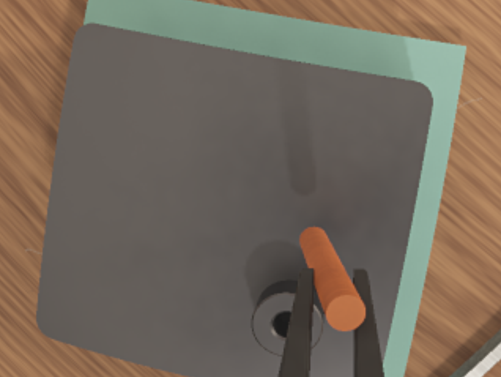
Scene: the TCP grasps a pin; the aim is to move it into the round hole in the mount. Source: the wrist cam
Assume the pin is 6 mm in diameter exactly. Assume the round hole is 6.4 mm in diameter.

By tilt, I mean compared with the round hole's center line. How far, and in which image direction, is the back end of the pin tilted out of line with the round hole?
8° to the right

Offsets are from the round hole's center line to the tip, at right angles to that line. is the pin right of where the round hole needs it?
yes

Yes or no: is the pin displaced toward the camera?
Yes

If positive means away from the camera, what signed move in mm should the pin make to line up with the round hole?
+22 mm

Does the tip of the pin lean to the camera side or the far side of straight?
It leans to the far side, by 2°.

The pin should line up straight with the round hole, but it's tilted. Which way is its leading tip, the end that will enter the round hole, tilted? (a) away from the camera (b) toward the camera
a

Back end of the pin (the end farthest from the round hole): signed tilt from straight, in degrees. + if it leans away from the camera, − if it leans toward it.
-2°
